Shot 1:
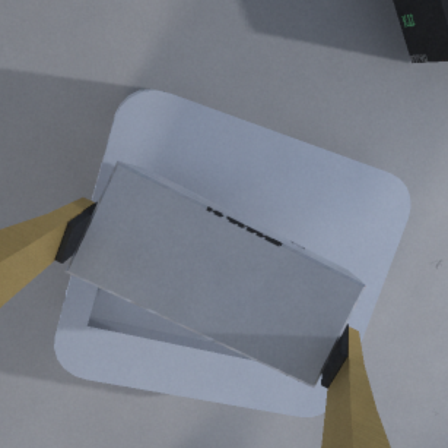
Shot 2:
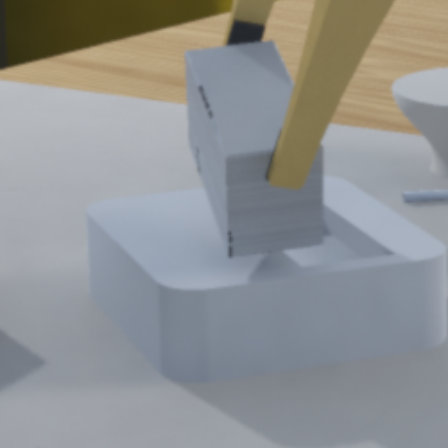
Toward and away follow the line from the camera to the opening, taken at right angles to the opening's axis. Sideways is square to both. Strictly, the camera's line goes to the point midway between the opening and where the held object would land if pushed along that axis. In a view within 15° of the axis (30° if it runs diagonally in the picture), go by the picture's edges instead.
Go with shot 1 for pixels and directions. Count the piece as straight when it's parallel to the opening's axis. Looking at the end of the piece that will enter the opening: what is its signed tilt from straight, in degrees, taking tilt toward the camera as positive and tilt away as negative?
-15°
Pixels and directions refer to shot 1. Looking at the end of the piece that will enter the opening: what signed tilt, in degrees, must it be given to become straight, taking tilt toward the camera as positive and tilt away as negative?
15°
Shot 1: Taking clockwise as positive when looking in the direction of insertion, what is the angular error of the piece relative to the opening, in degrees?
9°
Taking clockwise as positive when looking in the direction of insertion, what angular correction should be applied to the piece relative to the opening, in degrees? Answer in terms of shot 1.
-9°
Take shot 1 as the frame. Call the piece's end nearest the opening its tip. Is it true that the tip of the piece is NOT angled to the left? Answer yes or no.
yes
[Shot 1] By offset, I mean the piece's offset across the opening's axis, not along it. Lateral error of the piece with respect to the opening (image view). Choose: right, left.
Right
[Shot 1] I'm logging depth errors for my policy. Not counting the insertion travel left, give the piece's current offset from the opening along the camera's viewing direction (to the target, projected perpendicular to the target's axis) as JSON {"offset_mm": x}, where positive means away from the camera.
{"offset_mm": -12.7}
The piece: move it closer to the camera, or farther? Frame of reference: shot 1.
Farther
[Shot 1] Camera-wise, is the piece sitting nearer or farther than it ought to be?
nearer
